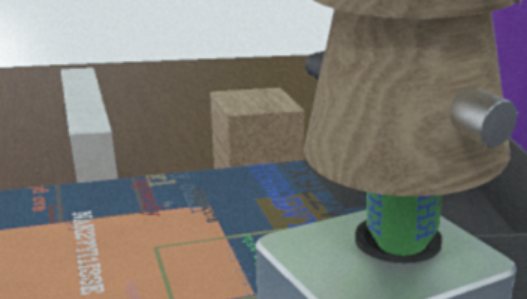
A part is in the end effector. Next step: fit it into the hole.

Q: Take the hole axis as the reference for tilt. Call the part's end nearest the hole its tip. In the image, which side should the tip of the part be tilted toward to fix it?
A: Left

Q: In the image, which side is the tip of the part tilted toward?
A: Right

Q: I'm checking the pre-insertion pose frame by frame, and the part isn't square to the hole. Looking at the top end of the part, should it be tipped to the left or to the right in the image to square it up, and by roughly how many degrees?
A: To the right, about 3°

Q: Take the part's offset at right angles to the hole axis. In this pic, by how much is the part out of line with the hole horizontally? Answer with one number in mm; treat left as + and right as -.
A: -1.0 mm

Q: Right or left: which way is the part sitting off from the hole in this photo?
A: right

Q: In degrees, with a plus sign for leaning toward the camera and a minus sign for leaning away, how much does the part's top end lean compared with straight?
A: +4°

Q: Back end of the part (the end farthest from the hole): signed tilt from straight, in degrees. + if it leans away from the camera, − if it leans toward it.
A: -4°

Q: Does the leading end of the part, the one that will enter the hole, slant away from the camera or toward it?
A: away

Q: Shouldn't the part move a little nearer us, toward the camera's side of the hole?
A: No

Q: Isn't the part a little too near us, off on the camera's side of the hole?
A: Yes
